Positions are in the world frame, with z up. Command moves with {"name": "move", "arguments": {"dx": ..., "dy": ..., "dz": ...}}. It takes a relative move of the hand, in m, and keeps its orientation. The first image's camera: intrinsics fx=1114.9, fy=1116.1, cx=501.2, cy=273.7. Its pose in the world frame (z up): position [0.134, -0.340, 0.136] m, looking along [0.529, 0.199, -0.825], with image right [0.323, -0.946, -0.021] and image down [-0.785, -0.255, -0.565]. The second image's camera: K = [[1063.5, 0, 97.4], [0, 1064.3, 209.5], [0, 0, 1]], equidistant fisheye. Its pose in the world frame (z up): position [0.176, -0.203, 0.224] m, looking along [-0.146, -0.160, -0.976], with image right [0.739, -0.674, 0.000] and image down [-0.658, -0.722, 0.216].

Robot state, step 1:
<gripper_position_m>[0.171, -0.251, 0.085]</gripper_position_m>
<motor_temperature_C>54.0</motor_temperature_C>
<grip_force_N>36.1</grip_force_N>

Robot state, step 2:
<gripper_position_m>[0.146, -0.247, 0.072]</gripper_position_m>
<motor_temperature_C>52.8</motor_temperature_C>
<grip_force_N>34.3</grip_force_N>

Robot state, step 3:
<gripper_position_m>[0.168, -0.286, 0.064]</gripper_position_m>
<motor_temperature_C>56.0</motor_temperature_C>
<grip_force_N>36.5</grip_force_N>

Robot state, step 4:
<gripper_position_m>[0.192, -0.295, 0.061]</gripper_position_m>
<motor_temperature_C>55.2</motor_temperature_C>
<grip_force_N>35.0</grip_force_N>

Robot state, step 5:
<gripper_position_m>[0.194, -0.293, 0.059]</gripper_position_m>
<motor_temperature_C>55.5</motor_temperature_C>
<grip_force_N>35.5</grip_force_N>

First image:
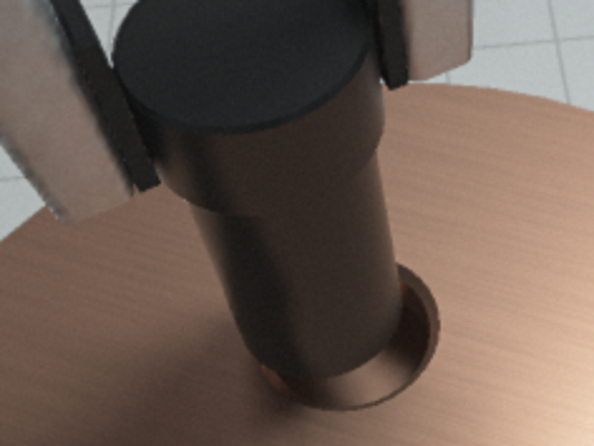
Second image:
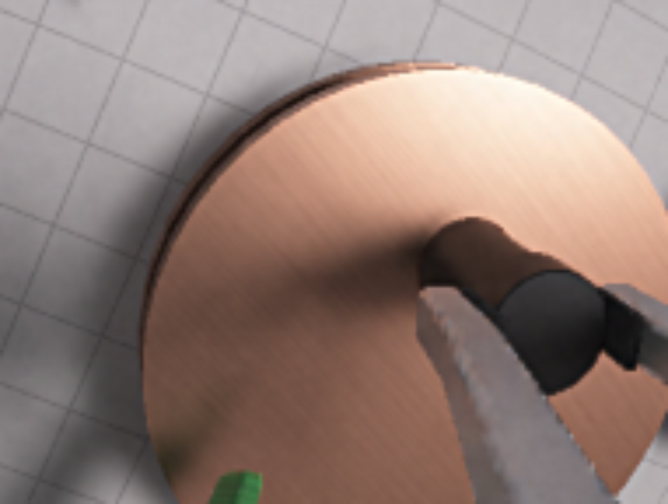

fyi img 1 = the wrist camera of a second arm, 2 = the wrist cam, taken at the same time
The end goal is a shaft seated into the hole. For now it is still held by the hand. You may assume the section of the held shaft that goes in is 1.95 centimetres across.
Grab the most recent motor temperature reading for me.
55.5 C
